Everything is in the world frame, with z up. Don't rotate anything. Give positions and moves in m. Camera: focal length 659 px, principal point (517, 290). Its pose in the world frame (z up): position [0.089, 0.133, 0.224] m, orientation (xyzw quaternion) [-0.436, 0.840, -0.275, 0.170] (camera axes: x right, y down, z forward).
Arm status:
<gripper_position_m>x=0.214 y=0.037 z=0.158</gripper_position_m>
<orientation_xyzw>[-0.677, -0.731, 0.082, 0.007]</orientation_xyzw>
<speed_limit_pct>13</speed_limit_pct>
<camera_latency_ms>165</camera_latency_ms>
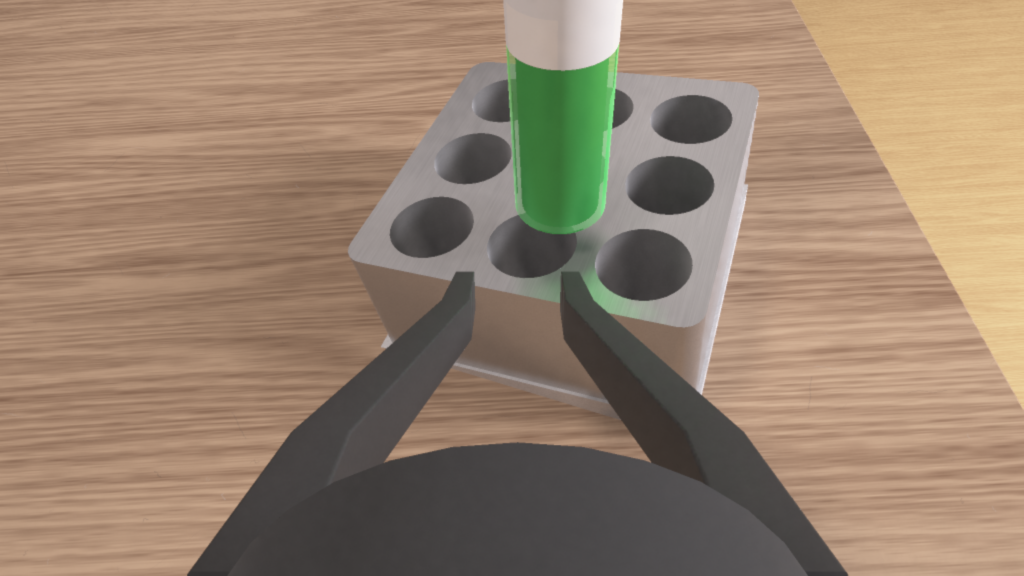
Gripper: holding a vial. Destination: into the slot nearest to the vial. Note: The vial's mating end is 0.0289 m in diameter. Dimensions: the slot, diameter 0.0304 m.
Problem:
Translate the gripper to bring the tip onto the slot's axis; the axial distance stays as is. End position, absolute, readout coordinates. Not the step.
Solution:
x=0.216 y=0.049 z=0.157
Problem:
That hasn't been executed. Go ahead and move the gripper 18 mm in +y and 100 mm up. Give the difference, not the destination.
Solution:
x=0.000 y=0.018 z=0.100
